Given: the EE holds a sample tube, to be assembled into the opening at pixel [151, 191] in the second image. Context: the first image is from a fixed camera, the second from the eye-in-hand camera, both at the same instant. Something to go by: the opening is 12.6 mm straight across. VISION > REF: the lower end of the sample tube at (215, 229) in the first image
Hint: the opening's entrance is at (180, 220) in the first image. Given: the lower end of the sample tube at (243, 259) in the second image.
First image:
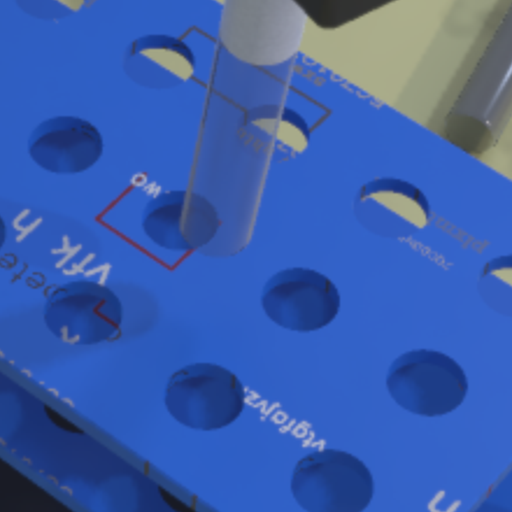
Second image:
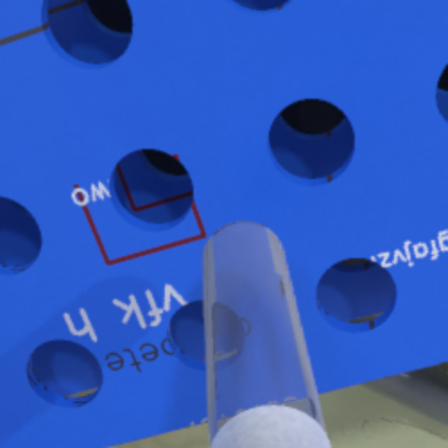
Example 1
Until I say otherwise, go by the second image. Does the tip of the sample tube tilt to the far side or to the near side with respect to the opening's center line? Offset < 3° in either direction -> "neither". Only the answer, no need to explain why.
neither
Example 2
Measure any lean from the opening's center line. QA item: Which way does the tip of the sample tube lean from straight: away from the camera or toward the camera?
The tip leans 2.3° away from the camera.
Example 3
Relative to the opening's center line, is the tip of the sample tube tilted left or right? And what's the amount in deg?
6.3° left
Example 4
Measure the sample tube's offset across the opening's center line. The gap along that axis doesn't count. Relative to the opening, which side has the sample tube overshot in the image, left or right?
Right
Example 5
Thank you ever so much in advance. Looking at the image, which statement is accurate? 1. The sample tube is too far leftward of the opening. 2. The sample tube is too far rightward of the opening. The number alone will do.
2
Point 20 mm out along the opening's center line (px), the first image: (185, 141)
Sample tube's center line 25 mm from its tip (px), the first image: (236, 139)
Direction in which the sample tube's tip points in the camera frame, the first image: [-0.07, 0.54, 0.84]
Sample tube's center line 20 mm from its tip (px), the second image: (251, 319)
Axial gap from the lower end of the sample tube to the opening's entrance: 16.3 mm
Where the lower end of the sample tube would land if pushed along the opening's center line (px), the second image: (251, 219)
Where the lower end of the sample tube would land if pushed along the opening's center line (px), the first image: (210, 292)
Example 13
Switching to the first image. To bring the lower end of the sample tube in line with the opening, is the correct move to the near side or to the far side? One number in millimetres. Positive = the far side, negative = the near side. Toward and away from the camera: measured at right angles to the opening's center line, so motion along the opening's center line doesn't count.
14.2
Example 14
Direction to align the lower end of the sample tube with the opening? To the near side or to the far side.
Far side
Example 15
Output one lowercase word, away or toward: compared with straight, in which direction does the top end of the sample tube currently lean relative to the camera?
toward
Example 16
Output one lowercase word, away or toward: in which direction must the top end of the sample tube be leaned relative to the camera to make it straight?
away
